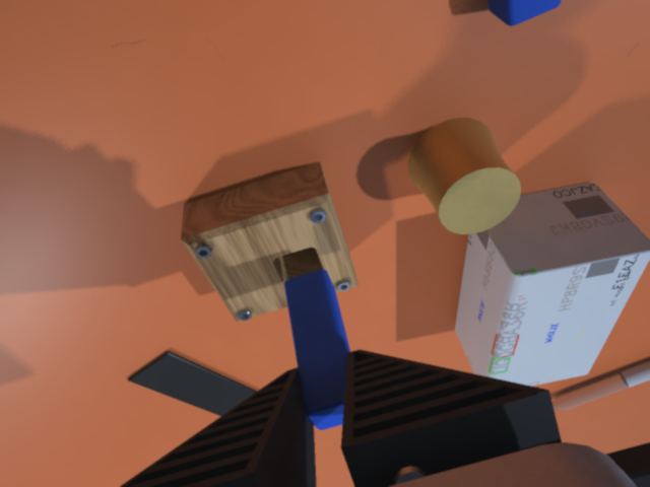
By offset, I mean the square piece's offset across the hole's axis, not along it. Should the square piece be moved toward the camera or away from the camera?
away from the camera

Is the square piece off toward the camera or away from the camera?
toward the camera

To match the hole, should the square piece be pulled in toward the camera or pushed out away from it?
Pushed out

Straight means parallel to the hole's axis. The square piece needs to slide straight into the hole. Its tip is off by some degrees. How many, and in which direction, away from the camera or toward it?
5 degrees, toward the camera.

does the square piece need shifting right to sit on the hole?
no
